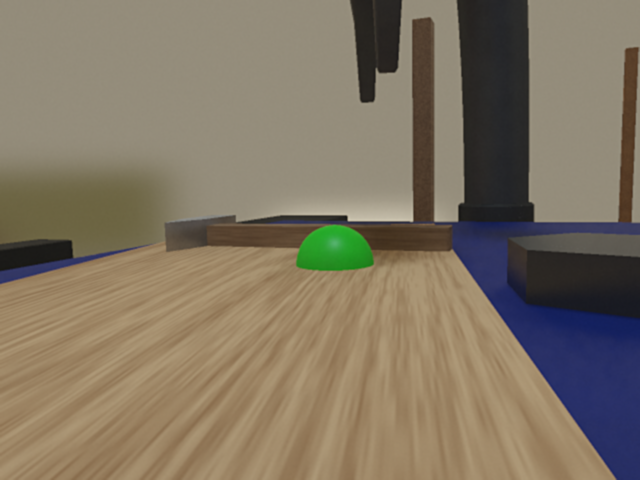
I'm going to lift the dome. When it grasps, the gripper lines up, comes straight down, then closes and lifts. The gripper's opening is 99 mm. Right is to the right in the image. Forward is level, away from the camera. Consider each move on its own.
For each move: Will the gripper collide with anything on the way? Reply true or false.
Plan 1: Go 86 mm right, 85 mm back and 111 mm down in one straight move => true
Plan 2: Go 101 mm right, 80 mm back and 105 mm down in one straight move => true
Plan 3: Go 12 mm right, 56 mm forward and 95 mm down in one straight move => false
